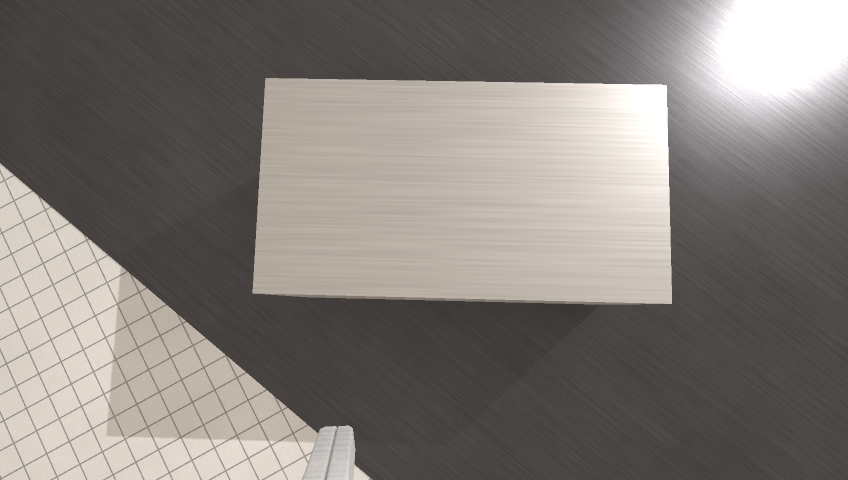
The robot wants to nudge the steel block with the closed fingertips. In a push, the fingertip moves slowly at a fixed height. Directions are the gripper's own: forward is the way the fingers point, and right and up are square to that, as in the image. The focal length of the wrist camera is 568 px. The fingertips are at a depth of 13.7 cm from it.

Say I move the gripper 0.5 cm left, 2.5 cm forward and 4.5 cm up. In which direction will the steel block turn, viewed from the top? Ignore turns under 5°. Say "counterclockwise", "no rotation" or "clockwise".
clockwise

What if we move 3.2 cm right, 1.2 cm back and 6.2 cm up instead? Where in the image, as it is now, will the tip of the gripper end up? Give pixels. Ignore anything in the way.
(474, 201)

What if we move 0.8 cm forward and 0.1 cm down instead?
(342, 417)
